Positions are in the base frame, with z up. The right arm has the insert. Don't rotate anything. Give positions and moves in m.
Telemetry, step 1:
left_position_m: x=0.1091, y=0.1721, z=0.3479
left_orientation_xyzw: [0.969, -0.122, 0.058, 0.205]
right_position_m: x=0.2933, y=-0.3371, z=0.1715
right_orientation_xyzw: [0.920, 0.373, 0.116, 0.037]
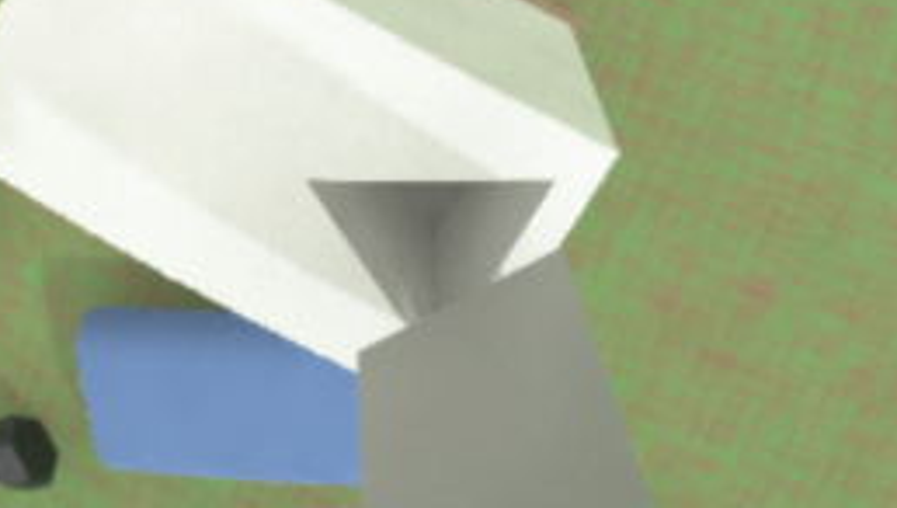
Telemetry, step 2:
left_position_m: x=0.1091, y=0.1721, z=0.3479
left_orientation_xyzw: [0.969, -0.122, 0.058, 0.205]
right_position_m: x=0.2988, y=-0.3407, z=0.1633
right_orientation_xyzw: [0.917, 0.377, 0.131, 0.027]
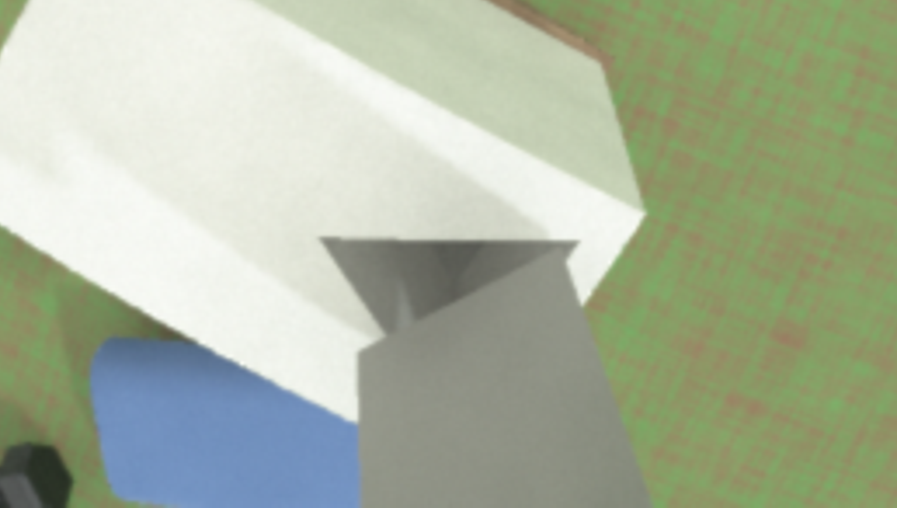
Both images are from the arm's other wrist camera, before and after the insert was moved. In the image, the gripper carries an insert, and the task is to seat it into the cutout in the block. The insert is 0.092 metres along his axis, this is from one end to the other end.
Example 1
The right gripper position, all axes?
x=0.2988, y=-0.3407, z=0.1633

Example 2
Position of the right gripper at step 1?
x=0.2933, y=-0.3371, z=0.1715

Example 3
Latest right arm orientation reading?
[0.917, 0.377, 0.131, 0.027]
